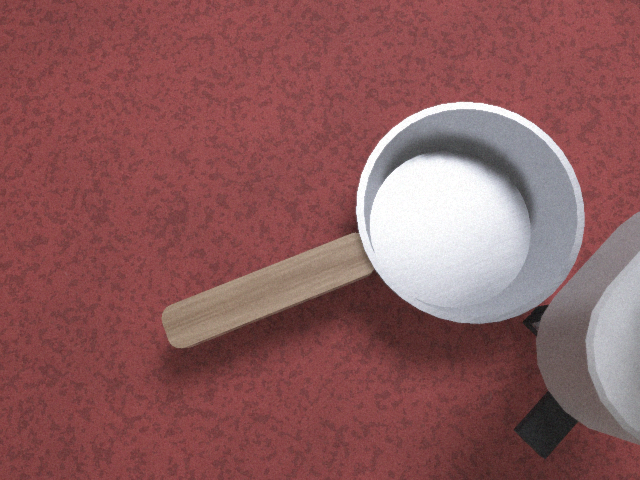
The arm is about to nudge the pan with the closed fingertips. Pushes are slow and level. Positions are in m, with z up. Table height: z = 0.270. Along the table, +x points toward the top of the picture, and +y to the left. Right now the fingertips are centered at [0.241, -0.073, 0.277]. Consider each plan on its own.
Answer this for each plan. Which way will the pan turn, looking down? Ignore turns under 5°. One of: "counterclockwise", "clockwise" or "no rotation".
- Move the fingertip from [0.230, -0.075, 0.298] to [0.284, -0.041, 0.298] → counterclockwise
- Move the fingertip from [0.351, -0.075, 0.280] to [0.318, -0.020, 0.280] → counterclockwise
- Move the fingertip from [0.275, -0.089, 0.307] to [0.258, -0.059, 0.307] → clockwise
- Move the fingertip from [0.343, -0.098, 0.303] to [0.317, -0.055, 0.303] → no rotation
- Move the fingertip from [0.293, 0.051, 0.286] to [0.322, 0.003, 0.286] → clockwise
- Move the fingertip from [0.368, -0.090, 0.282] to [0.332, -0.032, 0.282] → counterclockwise
